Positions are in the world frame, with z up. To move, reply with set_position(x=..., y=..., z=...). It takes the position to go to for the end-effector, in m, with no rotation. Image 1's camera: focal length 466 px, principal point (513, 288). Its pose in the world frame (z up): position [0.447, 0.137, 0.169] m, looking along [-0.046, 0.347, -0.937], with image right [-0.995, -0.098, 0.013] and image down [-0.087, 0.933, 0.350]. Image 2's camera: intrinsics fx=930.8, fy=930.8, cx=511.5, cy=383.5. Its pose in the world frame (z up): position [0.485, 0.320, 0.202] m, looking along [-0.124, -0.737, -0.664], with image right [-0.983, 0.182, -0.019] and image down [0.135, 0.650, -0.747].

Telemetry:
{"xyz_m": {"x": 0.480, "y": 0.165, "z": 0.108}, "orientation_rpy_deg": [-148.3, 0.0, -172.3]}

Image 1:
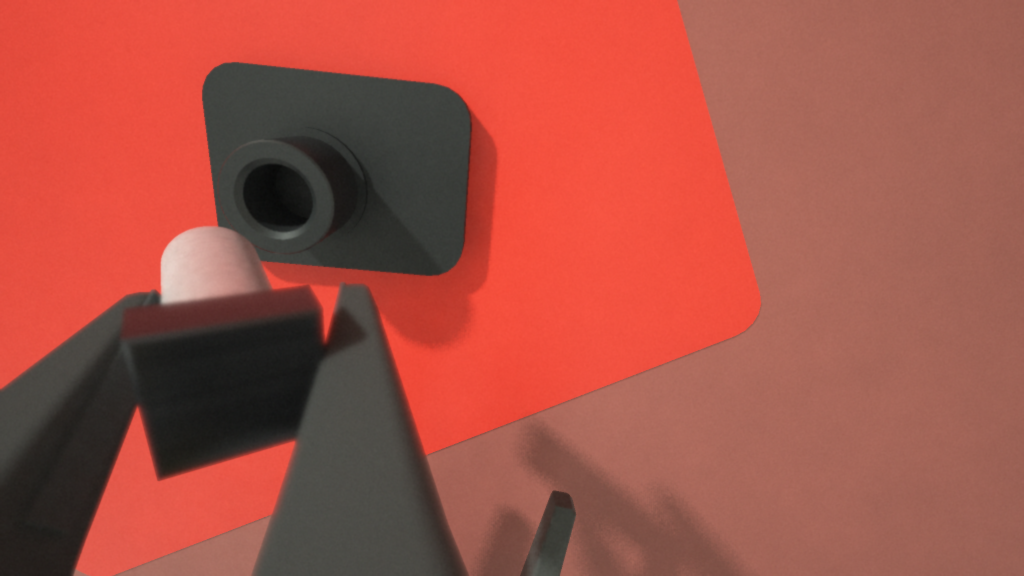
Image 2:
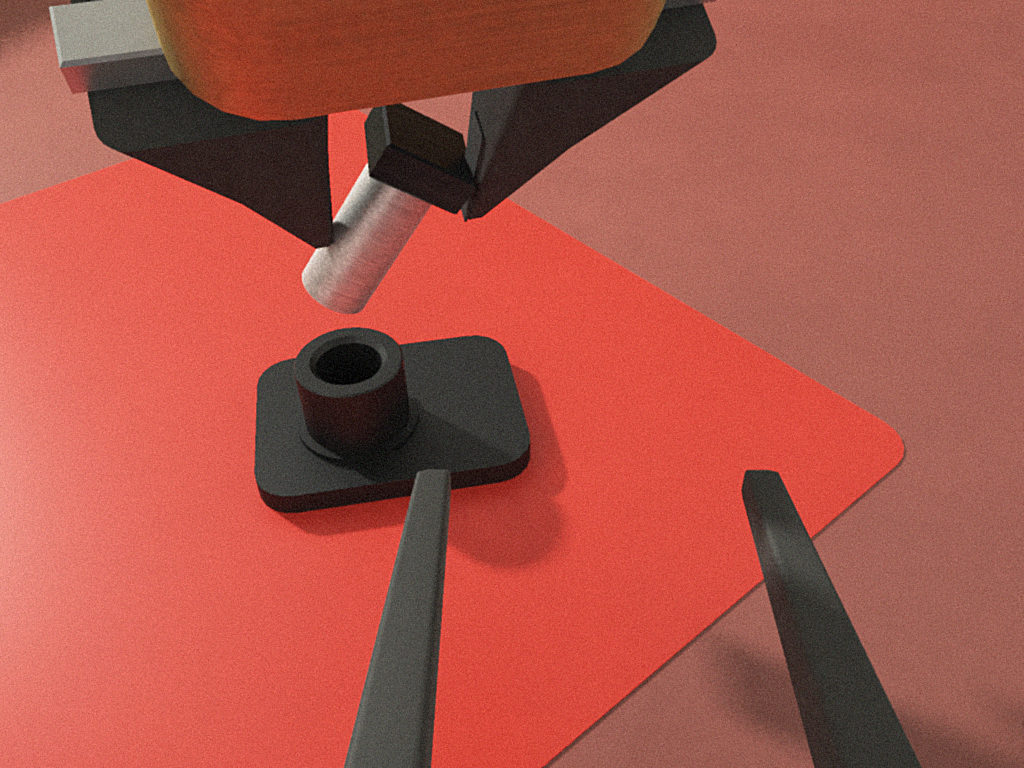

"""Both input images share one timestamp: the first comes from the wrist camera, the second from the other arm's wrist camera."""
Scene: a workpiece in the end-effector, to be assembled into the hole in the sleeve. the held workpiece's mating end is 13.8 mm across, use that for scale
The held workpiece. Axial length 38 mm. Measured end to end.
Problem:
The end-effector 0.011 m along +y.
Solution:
set_position(x=0.480, y=0.176, z=0.108)
